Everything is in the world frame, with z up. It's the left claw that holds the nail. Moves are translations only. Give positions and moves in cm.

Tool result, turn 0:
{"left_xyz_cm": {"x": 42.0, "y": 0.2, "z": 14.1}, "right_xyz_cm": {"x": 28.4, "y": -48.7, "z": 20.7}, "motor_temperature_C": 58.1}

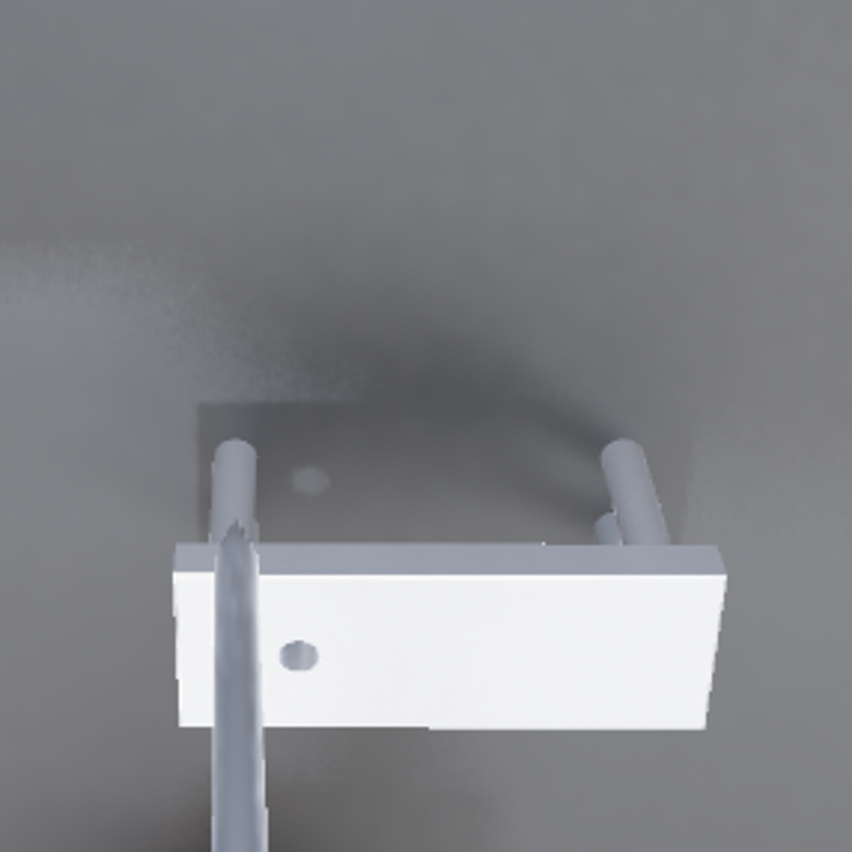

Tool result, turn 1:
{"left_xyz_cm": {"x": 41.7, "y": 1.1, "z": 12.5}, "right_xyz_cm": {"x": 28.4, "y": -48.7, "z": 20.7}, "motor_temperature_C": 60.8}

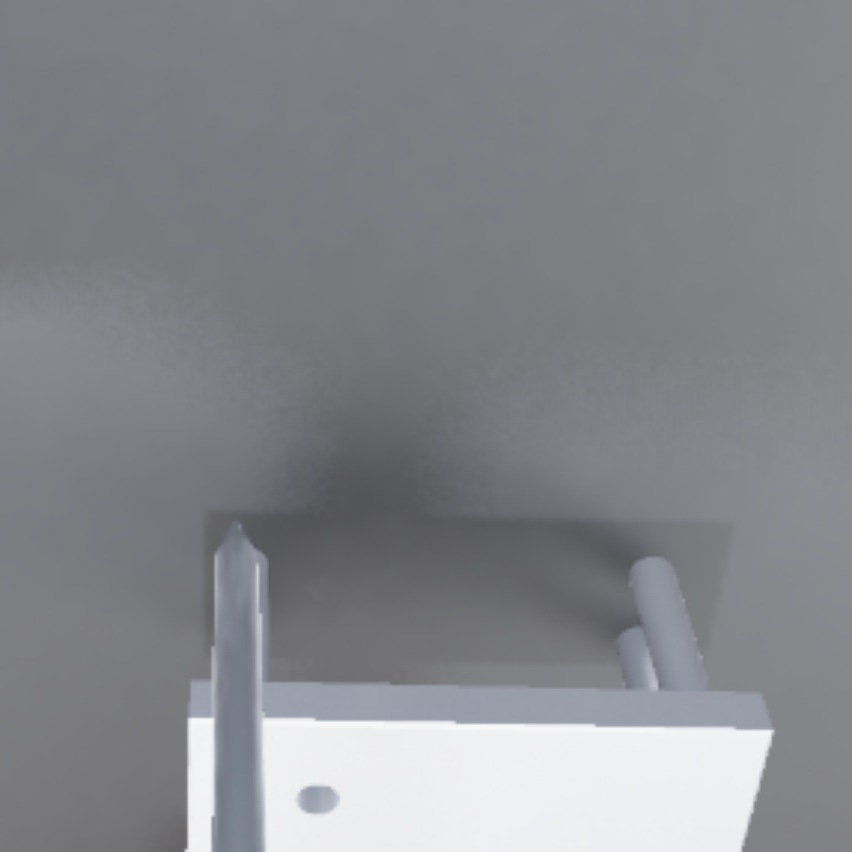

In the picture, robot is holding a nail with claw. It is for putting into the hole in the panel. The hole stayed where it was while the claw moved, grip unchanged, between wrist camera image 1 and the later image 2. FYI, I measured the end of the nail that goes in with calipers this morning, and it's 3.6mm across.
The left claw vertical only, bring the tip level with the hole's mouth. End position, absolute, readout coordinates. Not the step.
{"x": 41.7, "y": 1.1, "z": 12.1}

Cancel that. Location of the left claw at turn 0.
{"x": 42.0, "y": 0.2, "z": 14.1}

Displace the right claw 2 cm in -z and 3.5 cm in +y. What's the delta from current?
{"x": 0.0, "y": 3.5, "z": -2.0}
